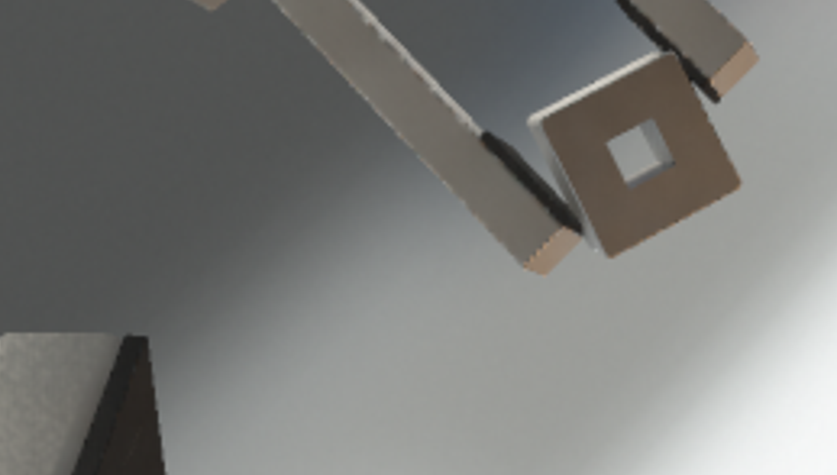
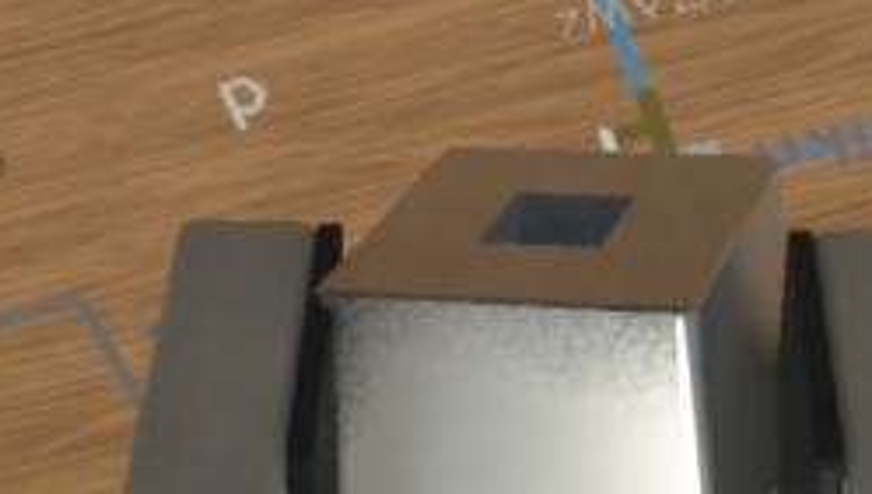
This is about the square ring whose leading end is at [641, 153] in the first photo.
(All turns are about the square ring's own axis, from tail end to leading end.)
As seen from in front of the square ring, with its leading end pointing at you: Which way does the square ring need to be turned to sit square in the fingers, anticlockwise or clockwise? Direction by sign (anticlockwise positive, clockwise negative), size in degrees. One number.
18

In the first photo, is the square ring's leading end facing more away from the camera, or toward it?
Toward

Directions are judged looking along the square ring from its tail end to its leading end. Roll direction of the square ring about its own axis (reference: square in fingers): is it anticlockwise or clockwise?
Anticlockwise
